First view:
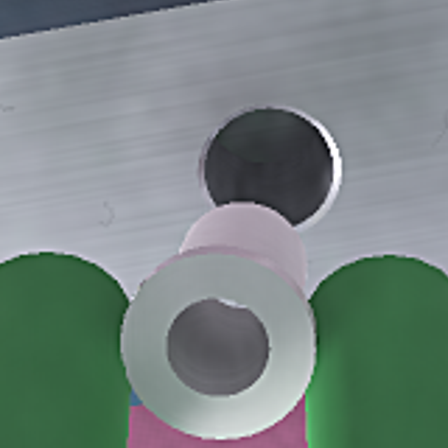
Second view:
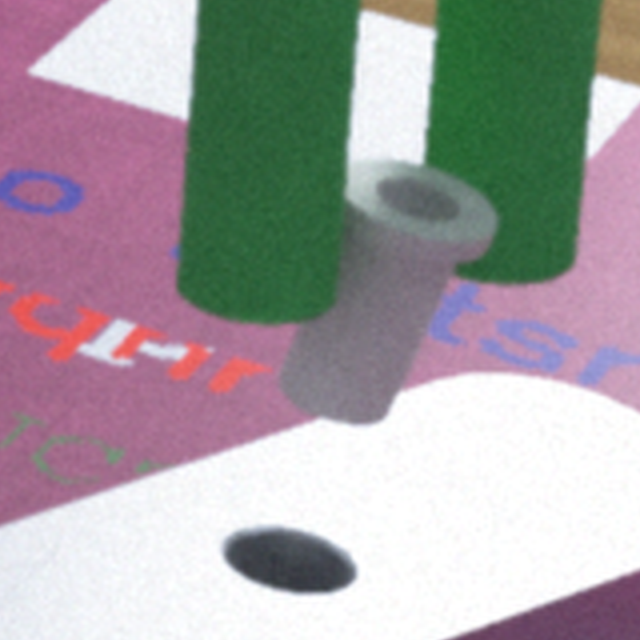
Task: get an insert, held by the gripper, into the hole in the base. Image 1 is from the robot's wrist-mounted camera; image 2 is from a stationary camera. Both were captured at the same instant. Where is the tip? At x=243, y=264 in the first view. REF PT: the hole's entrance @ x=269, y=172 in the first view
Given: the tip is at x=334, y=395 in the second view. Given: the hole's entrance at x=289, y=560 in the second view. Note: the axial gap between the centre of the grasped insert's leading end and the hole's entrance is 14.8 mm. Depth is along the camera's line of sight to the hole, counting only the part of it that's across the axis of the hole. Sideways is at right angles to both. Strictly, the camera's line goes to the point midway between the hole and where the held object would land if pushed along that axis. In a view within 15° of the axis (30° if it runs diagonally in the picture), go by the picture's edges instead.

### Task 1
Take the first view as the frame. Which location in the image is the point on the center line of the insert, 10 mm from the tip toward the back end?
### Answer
x=231, y=304

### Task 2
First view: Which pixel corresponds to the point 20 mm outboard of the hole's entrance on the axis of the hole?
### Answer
x=274, y=265

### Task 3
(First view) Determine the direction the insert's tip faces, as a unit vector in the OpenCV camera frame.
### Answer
[0.07, -0.32, 0.95]

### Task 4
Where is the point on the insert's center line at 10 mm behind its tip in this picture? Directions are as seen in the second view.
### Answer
x=376, y=296

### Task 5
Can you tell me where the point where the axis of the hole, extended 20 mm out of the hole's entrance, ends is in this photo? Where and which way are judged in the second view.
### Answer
x=340, y=356

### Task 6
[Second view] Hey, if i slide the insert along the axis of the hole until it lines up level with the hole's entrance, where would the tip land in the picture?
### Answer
x=297, y=543

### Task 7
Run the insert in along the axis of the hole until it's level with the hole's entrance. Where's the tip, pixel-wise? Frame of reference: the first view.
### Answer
x=241, y=196

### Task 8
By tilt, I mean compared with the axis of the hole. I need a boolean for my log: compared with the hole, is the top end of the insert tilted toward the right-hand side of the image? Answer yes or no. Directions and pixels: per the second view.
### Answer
yes

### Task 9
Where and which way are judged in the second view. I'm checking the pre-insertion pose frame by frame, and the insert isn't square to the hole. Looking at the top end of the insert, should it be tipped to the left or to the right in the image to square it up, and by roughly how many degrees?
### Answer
To the left, about 8°

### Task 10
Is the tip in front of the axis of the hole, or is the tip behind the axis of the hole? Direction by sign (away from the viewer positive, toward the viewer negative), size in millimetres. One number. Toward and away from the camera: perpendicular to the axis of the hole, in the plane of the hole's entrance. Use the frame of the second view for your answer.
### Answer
3.0

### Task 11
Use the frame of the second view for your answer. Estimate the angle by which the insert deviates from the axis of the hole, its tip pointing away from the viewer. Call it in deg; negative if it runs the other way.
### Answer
0
